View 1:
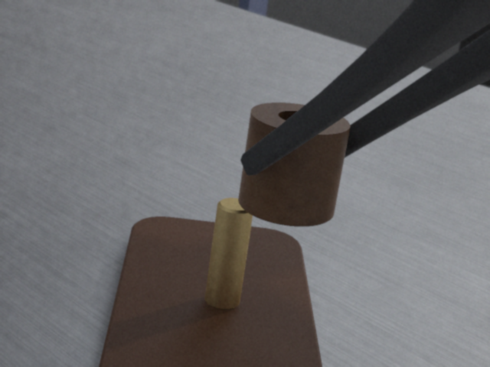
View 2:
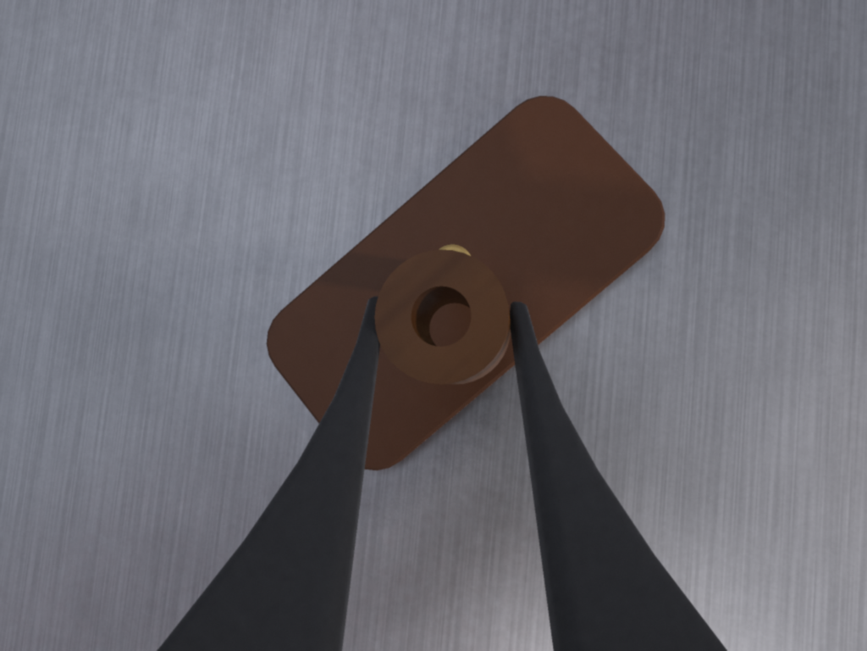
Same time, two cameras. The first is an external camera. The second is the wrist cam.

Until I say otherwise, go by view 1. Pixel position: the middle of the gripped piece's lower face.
(285, 207)
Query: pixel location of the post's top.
(236, 203)
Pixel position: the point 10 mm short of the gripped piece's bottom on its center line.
(293, 163)
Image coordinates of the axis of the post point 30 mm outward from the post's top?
(254, 73)
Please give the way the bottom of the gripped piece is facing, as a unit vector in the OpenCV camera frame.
[-0.13, 0.93, 0.36]
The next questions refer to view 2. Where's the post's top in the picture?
(451, 264)
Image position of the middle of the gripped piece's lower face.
(454, 328)
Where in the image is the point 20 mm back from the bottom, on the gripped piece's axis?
(441, 316)
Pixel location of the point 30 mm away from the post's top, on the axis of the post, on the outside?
(429, 225)
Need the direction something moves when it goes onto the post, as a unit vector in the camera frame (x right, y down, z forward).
[0.14, 0.09, 0.99]
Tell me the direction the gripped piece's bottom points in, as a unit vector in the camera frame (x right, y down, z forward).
[0.14, 0.09, 0.99]
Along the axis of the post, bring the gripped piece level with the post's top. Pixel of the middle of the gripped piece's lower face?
(456, 329)
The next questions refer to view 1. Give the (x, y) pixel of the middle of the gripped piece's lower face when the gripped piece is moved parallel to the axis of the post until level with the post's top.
(283, 222)
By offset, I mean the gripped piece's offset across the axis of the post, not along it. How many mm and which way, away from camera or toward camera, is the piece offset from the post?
6 mm toward the camera.
